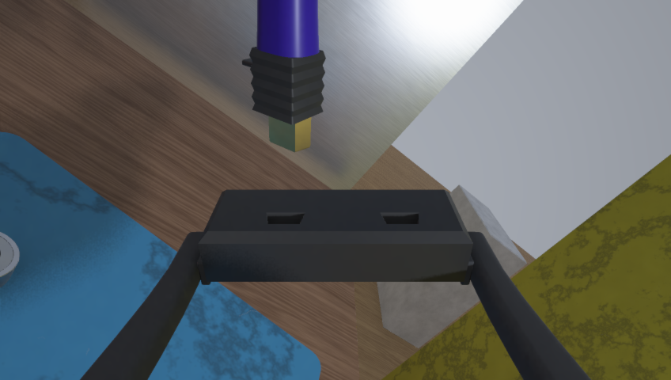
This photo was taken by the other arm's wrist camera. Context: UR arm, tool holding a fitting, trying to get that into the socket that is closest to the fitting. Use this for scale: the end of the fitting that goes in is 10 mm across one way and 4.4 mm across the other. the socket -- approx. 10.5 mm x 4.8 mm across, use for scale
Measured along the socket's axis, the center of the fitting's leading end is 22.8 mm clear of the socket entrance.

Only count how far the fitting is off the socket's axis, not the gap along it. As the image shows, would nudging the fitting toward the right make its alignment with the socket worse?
Yes
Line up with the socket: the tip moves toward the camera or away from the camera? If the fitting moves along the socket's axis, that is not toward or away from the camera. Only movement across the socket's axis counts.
away
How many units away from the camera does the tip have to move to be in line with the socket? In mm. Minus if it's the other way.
+1.9
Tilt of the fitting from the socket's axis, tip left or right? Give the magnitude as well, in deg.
left, 3°
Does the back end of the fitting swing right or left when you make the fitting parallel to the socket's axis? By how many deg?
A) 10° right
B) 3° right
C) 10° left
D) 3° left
D
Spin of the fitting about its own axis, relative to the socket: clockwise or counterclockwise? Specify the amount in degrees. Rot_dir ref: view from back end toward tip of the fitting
clockwise, 36°
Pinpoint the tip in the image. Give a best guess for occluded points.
(288, 144)
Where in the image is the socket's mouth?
(284, 218)
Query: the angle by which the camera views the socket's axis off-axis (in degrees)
54°
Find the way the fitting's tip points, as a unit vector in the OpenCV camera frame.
[-0.06, 0.84, 0.54]
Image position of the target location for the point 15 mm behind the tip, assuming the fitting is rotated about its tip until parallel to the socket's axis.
(283, 81)
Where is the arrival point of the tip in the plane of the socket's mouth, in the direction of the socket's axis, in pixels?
(293, 221)
